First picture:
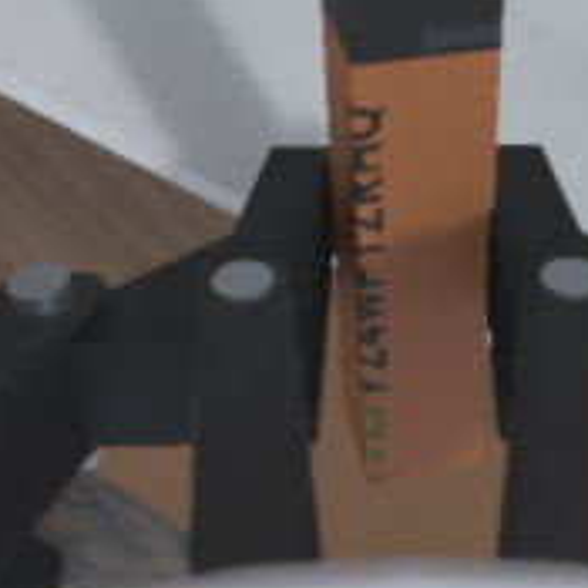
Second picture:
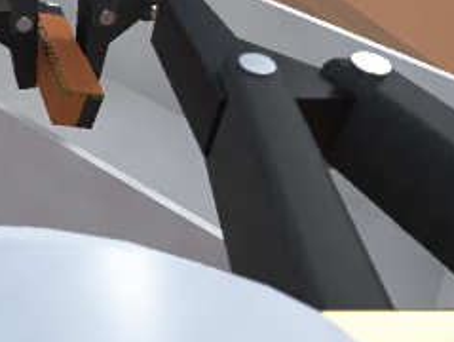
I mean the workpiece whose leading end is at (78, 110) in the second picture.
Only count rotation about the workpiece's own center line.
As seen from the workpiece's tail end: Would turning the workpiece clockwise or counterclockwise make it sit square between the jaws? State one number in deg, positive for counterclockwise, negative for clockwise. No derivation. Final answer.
-14.1
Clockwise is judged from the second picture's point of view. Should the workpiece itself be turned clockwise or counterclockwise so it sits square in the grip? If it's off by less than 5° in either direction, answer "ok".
counterclockwise
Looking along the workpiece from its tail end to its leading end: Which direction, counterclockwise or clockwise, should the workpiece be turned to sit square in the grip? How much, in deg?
clockwise, 14.1°
